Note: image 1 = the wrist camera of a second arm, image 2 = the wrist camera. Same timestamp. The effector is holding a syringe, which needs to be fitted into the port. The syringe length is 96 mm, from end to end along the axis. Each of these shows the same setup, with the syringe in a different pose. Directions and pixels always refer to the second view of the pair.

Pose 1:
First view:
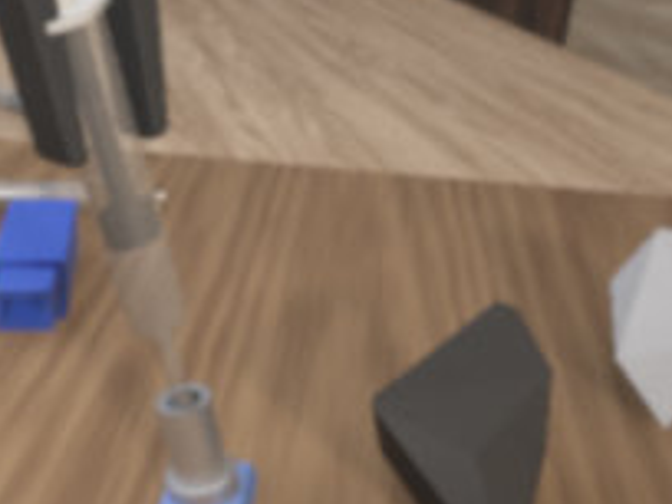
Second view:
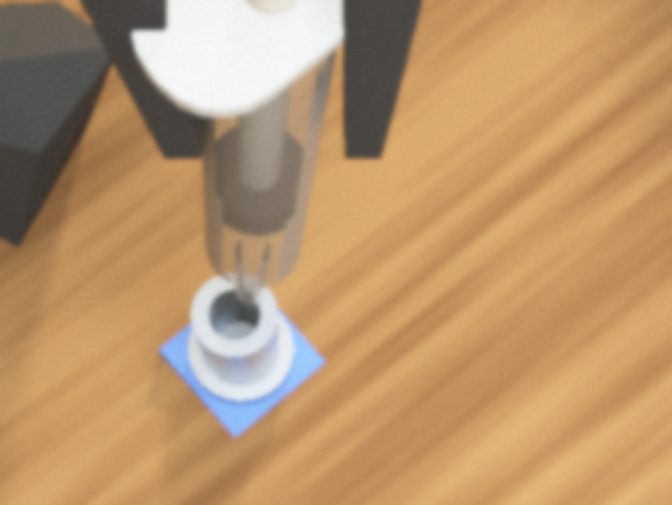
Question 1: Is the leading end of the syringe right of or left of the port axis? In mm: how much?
Right, 3 mm

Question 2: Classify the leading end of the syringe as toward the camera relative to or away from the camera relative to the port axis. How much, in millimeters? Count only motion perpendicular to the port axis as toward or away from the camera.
Away, 3 mm

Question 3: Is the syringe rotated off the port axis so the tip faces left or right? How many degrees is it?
Left, 3°

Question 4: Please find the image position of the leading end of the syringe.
(249, 292)

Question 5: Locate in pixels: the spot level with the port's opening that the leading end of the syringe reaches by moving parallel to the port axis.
(249, 294)

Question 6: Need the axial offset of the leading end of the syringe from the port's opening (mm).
1 mm

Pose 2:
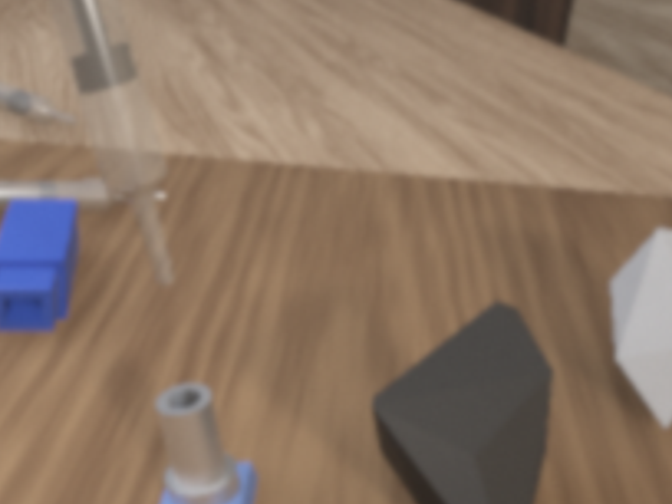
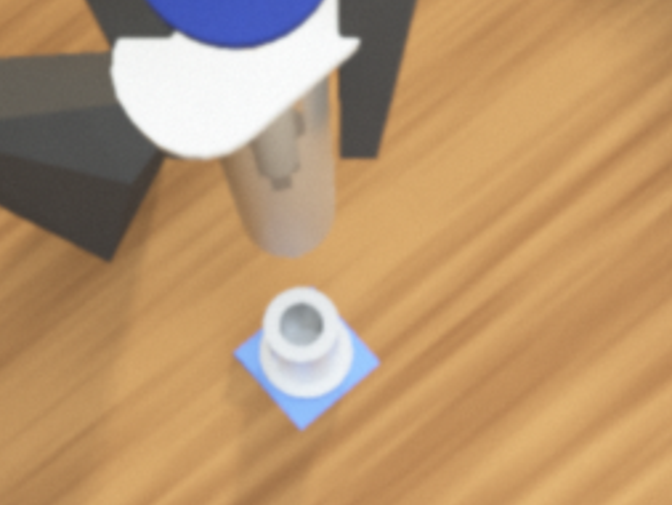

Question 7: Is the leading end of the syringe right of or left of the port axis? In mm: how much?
0 mm

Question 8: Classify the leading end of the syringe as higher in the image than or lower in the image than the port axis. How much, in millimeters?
Higher, 4 mm

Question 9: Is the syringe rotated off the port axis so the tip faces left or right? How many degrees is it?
0°

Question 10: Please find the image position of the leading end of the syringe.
(294, 245)

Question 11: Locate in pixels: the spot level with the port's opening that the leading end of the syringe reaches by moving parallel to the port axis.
(302, 299)

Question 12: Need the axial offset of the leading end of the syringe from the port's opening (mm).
28 mm

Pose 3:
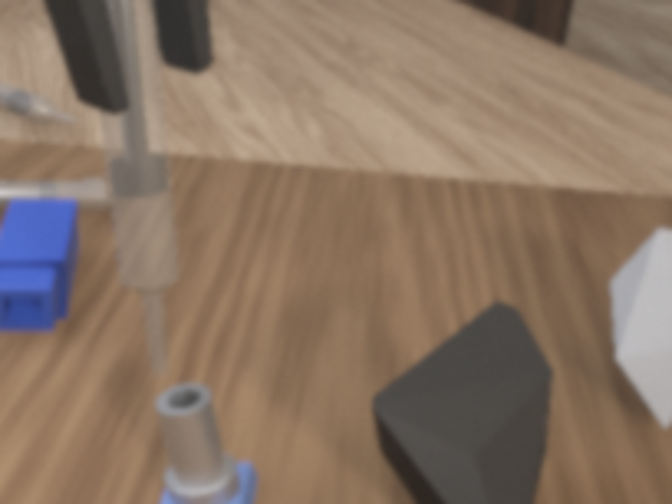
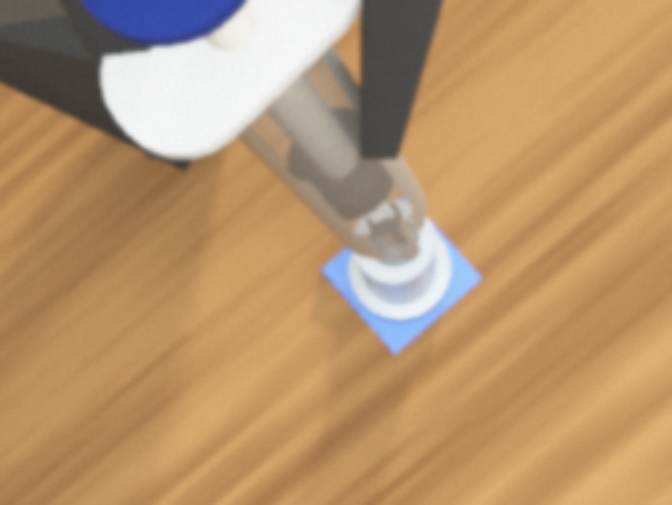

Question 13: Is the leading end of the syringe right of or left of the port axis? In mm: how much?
Right, 2 mm

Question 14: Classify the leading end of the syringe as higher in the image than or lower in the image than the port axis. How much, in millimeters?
Lower, 3 mm

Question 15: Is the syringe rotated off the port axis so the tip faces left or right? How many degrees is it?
Right, 8°

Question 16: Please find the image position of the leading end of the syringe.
(408, 249)

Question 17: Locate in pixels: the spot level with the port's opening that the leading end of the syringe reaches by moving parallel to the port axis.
(410, 259)

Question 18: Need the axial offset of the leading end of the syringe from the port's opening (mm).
7 mm

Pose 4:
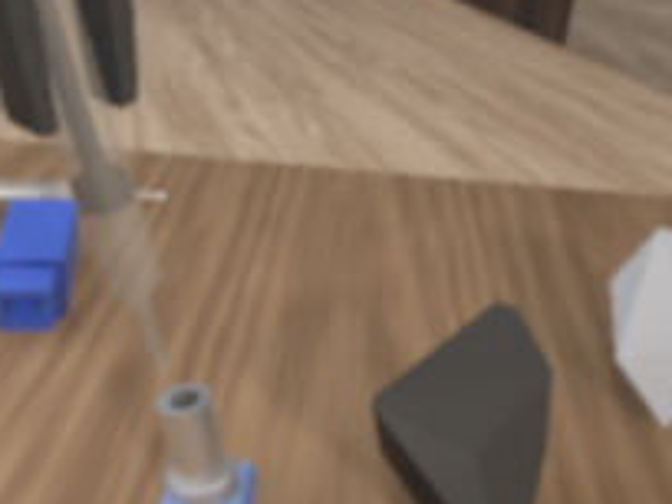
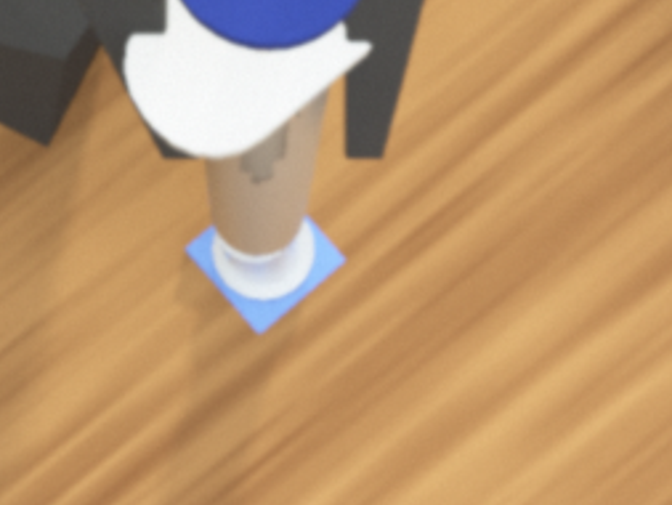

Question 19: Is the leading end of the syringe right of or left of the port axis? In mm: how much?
Right, 1 mm

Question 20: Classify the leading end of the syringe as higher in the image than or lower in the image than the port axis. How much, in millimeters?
Lower, 5 mm

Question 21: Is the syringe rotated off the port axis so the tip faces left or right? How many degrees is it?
Left, 4°

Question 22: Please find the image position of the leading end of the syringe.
(256, 244)

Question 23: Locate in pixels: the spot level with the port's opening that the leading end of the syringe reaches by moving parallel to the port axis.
(259, 253)

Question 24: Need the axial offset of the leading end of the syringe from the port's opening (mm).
6 mm

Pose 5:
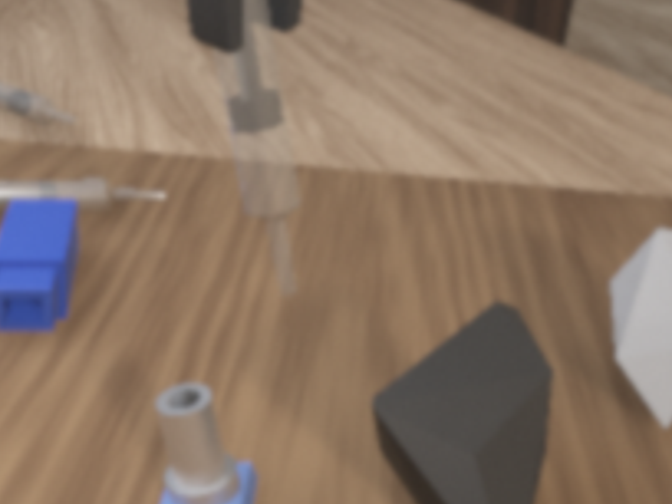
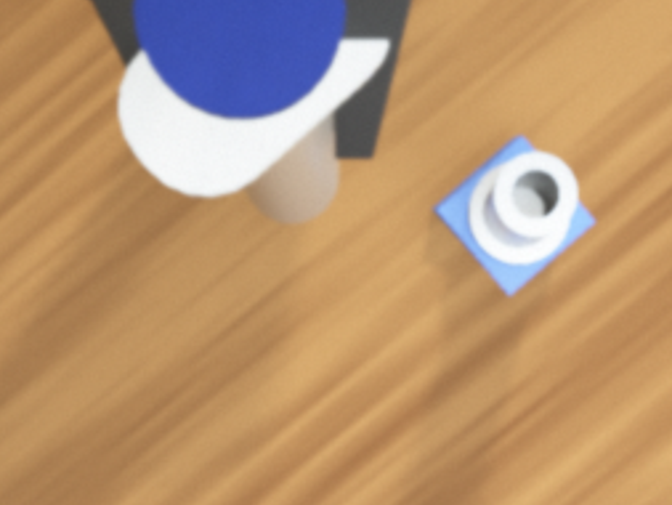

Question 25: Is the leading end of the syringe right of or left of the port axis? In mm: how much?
Left, 34 mm

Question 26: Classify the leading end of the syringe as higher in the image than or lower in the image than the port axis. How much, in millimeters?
Lower, 2 mm

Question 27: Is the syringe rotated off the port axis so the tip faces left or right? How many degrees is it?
0°

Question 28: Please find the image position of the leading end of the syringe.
(297, 197)

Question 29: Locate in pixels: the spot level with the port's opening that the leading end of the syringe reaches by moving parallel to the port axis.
(300, 206)

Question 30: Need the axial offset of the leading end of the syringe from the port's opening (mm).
9 mm

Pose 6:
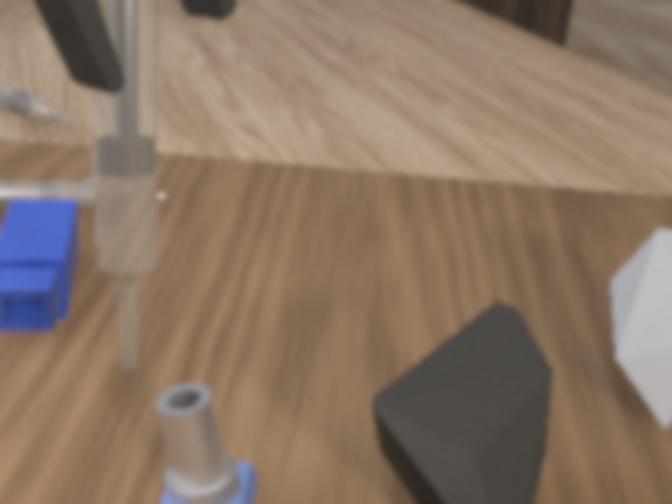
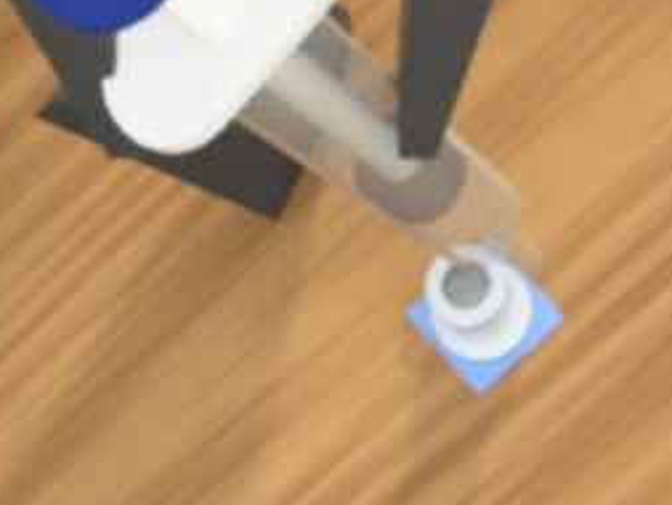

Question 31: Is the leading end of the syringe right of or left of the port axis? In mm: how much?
Right, 10 mm

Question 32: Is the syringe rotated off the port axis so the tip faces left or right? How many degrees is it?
Right, 13°

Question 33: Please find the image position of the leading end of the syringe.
(529, 263)

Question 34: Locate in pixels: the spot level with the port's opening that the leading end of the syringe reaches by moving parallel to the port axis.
(536, 284)

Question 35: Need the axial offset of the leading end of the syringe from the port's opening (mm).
13 mm
